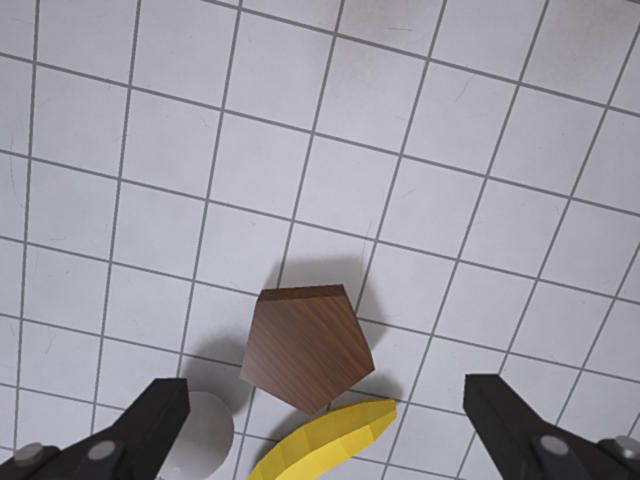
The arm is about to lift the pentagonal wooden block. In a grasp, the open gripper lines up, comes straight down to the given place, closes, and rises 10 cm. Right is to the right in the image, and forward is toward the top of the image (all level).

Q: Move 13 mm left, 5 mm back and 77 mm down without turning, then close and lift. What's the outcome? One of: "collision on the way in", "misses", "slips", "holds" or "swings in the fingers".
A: misses

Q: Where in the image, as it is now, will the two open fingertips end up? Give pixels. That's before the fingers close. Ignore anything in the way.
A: [219, 302] and [376, 300]

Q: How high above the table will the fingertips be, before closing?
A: 23 mm

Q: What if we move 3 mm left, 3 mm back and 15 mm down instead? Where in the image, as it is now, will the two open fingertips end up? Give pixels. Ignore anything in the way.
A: [197, 371] and [435, 367]

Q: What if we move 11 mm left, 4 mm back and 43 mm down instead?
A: [203, 334] and [395, 331]
